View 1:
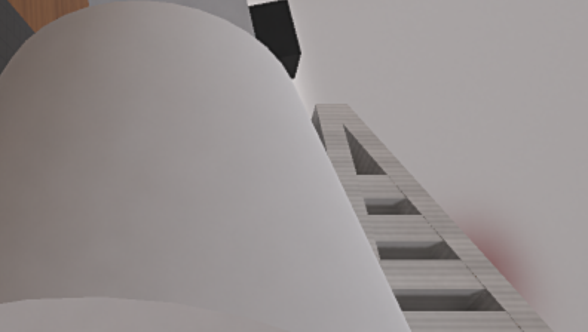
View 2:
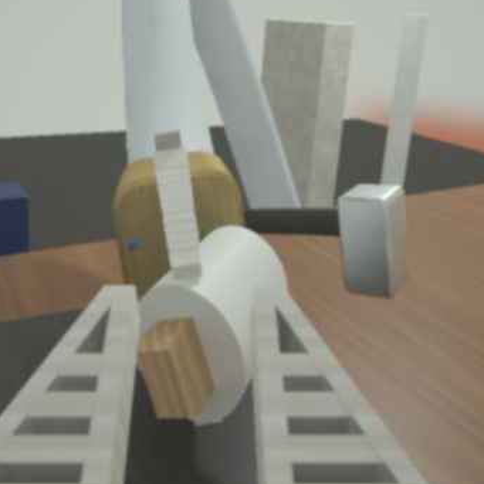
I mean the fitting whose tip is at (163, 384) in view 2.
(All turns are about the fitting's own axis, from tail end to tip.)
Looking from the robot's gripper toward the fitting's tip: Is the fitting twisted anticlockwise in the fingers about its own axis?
no
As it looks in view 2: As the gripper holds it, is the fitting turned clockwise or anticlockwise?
anticlockwise
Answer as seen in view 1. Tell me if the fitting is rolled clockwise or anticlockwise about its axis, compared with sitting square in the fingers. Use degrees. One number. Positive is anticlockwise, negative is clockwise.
-10
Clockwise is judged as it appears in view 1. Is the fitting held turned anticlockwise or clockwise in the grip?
clockwise
